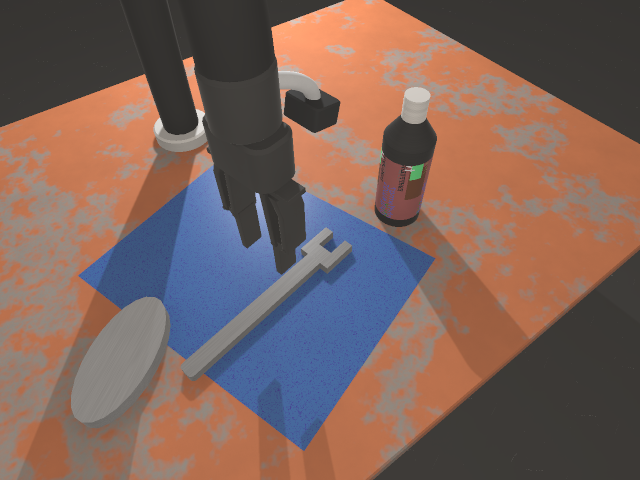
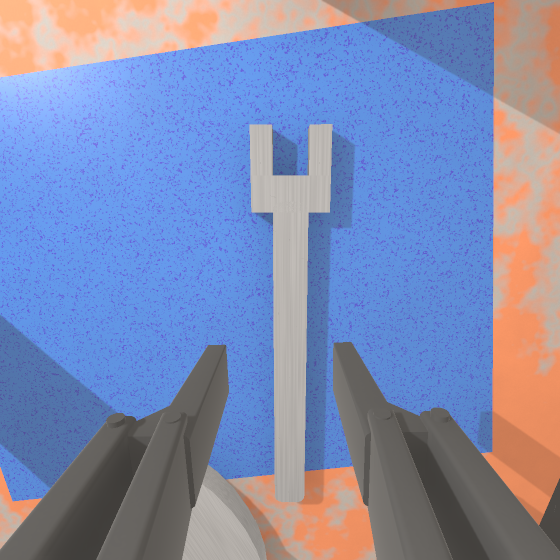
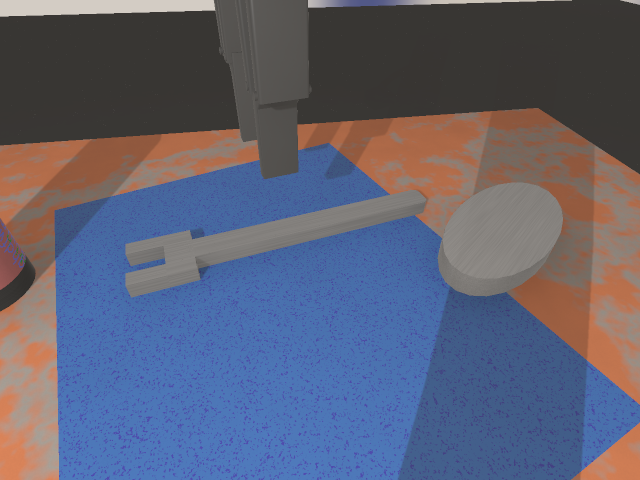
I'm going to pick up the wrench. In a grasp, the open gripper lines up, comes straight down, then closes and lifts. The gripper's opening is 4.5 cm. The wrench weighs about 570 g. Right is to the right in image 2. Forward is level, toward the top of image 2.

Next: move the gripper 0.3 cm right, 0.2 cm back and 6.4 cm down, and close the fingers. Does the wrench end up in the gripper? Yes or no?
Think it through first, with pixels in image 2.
Open fingertips: [248, 323] and [322, 321]
Their height above the table: 1.9 cm
Way in: clear.
Between the pads: nothing. They close 0.7 cm short of it.
Answer: No

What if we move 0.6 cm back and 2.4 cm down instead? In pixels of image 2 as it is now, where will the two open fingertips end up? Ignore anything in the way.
[235, 357] and [326, 355]

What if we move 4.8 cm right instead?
[340, 369] and [446, 367]
